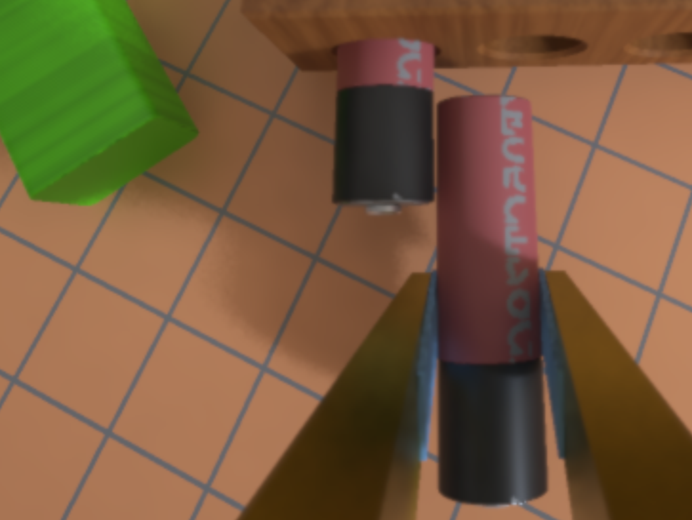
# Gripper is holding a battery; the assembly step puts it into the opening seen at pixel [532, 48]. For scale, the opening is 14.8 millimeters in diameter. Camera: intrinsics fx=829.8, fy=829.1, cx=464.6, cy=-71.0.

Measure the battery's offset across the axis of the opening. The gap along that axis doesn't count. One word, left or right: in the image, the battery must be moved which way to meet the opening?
right

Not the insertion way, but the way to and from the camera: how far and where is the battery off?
3.8 mm too far from the camera
